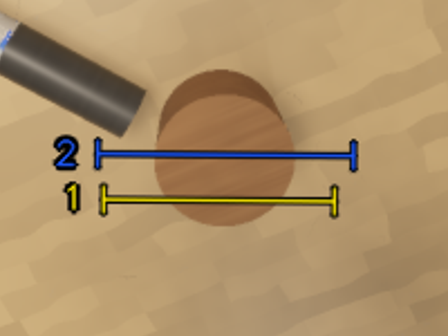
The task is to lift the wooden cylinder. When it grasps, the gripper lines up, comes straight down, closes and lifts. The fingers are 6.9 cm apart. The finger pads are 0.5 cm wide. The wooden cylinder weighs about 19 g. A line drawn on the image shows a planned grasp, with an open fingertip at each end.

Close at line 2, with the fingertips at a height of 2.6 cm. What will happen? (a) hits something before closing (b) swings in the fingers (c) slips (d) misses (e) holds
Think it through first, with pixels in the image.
Open fingertips: (97, 153) and (353, 155)
Way in: clear.
The fingers overlap it by 0.3 cm from their tips.
Width at the pads: 3.6 cm
Once gripped, the pads press on it head-on.
Weight: about 19 g
Center of mass: (221, 145), 0.1 cm horizontally from the middle of where it's gripped
The pads can hold that.
Answer: e
